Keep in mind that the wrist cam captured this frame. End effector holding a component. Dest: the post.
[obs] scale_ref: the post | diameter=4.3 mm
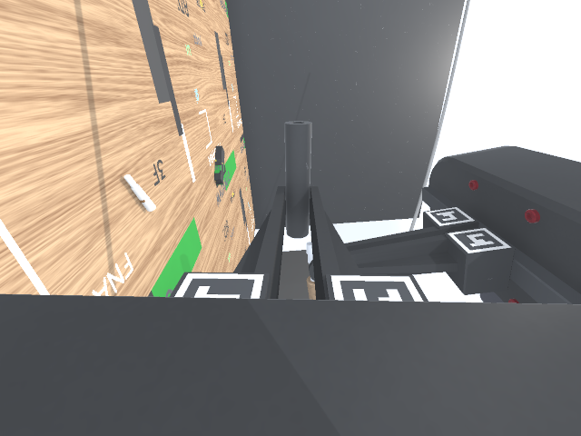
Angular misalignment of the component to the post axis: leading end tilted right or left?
left

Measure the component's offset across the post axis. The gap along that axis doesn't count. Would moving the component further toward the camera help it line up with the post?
No

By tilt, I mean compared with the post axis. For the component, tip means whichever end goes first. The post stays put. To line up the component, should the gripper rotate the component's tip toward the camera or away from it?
Rotate the tip 2° toward the camera.

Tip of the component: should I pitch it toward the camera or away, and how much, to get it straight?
Toward, 2°
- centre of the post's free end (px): (309, 243)
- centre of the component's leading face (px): (297, 232)
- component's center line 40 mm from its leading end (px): (298, 143)
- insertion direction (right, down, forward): [0.15, 0.90, 0.40]
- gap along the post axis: 7.3 mm
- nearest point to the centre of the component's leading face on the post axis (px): (307, 229)
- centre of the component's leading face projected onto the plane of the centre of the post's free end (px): (299, 246)
